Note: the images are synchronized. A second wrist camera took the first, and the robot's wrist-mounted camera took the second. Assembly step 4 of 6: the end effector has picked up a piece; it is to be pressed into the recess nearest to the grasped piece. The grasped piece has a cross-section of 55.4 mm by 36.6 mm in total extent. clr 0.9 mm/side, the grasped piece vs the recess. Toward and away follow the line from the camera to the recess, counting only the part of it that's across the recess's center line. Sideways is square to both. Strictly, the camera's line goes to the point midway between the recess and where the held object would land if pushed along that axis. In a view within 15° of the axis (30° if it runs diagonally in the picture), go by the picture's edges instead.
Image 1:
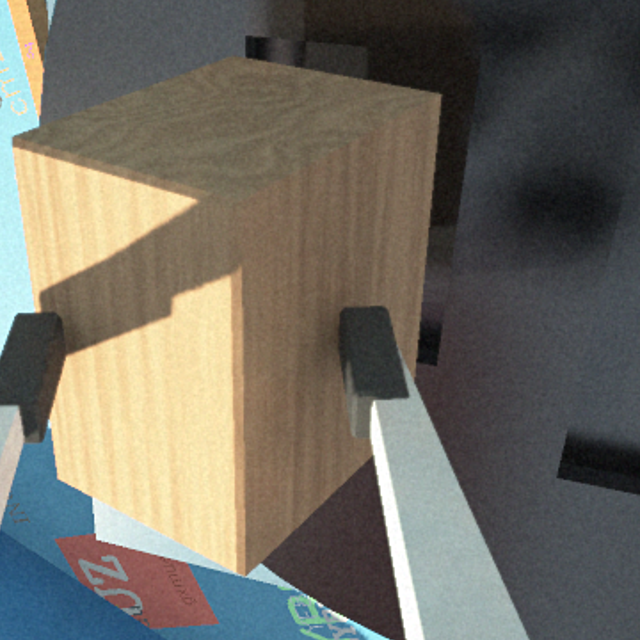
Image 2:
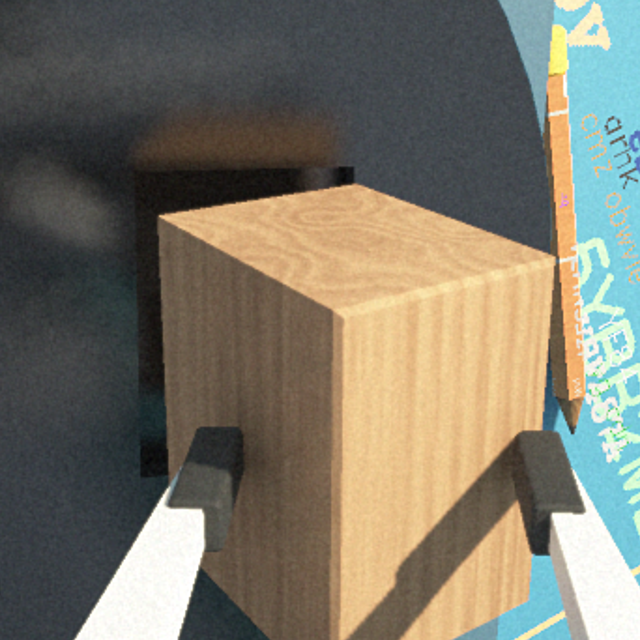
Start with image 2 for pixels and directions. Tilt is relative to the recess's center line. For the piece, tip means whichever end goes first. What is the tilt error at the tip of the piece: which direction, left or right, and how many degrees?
Left, 16°

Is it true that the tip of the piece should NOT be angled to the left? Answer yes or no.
yes

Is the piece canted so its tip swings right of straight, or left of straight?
Left

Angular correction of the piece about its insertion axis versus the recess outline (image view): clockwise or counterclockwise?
clockwise

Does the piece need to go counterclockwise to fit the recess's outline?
No

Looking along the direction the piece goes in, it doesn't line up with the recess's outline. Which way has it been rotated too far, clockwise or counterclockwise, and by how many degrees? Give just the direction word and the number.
counterclockwise 2

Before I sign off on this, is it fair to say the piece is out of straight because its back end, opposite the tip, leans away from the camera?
Yes

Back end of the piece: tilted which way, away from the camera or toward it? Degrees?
Away from the camera, 9°
